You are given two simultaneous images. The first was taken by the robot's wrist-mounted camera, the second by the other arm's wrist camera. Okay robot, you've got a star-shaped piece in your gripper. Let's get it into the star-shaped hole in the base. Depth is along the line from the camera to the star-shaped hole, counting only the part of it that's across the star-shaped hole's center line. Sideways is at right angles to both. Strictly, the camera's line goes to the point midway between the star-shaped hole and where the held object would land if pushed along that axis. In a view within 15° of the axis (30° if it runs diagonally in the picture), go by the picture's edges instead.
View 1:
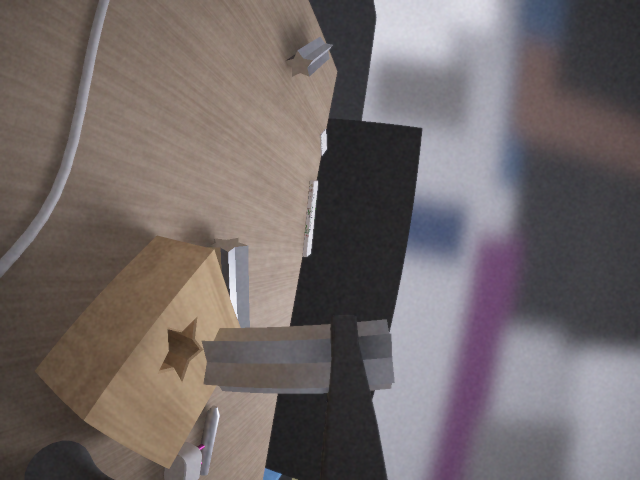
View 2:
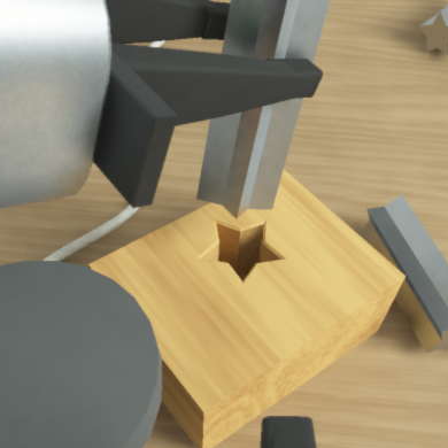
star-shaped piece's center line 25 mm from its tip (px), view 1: (270, 361)
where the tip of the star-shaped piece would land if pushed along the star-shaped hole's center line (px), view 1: (176, 343)
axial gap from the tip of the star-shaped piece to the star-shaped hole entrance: 22 mm
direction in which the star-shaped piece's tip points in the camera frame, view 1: [-0.99, 0.10, 0.14]
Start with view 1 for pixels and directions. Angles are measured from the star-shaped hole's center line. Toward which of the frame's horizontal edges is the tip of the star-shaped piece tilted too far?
Toward the bottom edge
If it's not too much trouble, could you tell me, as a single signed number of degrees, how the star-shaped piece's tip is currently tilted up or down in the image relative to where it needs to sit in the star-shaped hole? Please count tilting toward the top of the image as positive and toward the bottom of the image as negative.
-18°
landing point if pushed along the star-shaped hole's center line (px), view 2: (230, 237)
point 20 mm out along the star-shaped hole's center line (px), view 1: (216, 364)
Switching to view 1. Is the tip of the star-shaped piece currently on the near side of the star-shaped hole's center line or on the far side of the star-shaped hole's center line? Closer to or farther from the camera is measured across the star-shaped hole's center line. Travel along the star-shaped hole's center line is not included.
near side
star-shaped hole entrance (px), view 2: (241, 247)
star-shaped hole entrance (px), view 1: (182, 350)
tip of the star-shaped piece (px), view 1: (216, 360)
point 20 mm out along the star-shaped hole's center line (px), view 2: (244, 212)
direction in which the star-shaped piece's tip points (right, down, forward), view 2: [-0.19, 0.75, 0.64]
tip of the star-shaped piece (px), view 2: (233, 198)
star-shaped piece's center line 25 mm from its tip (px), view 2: (247, 135)
